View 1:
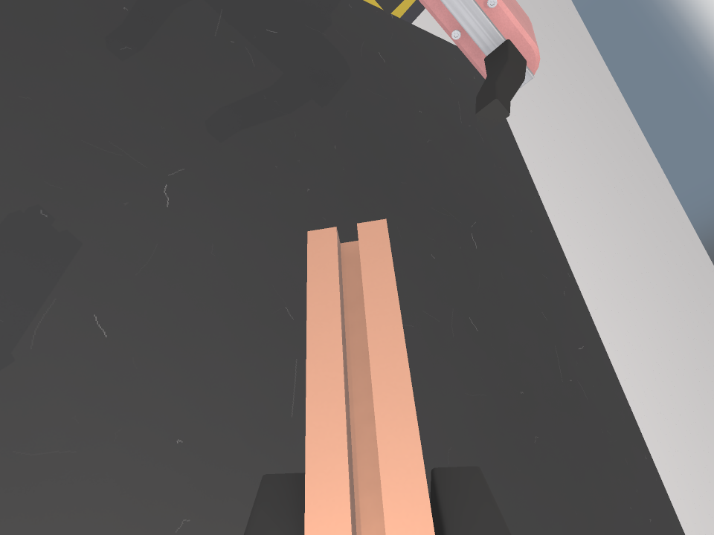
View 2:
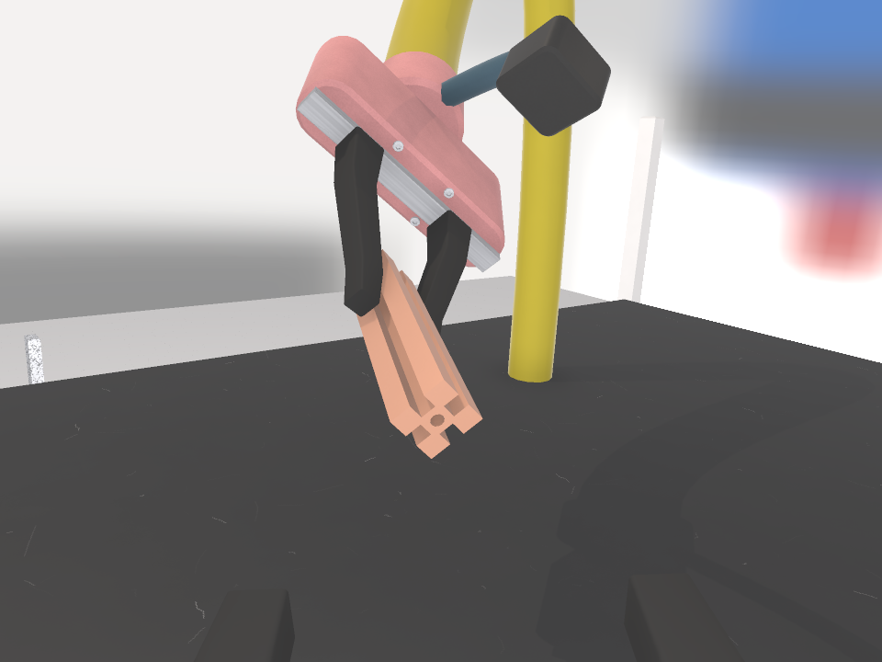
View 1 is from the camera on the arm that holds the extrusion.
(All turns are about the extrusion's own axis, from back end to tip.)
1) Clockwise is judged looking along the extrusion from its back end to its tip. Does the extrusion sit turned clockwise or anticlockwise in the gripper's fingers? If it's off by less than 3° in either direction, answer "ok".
Anticlockwise

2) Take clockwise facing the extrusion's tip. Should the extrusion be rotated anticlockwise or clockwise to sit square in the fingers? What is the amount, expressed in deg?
Anticlockwise, 8°

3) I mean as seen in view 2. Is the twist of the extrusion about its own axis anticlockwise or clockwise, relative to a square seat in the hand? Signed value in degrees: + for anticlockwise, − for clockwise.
-8
